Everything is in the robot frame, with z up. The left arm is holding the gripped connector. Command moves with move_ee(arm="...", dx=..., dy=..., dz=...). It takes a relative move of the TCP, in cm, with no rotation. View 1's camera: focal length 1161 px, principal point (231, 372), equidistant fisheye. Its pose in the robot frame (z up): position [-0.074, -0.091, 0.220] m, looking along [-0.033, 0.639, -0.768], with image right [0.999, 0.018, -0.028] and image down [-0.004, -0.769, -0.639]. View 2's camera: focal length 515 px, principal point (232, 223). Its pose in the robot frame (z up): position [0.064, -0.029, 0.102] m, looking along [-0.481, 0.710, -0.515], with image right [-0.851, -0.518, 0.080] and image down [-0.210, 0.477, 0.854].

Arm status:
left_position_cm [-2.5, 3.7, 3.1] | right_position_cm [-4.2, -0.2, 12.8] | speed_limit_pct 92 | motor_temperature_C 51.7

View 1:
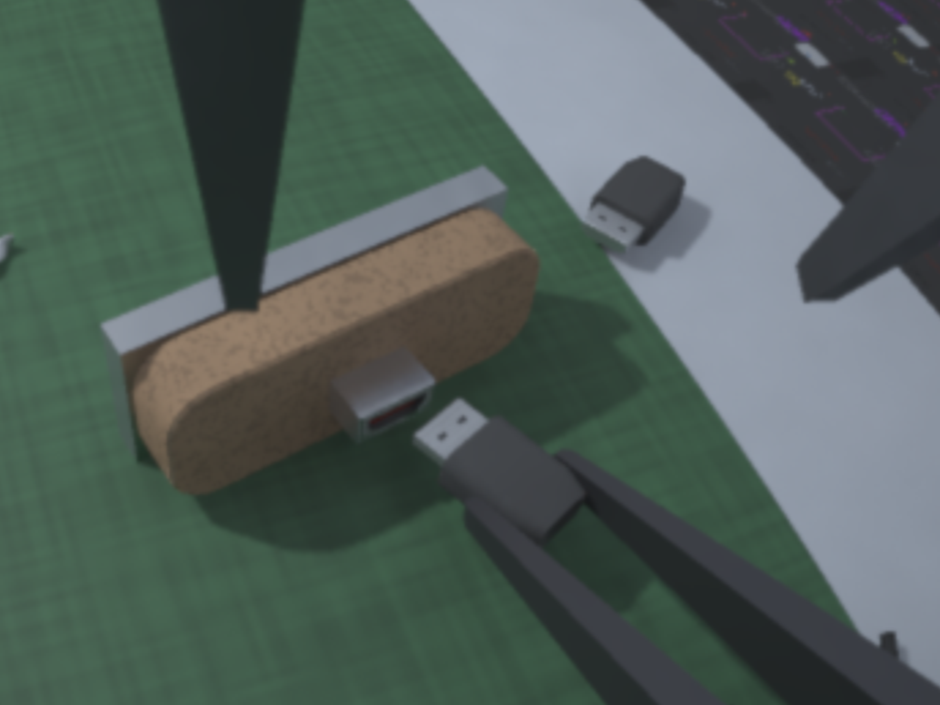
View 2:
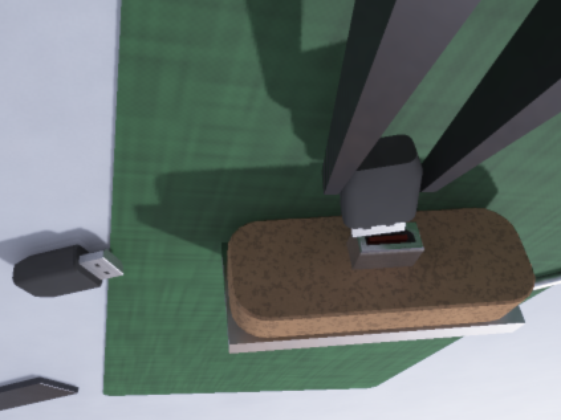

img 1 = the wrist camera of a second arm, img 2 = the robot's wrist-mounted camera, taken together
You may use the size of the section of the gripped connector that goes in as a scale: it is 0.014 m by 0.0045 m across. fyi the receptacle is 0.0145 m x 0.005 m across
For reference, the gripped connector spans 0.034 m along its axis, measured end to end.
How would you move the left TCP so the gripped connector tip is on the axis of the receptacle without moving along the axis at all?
move_ee(arm="left", dx=-0.5, dy=-0.3, dz=0.0)
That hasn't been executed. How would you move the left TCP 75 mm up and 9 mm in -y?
move_ee(arm="left", dx=0.0, dy=-0.9, dz=7.5)
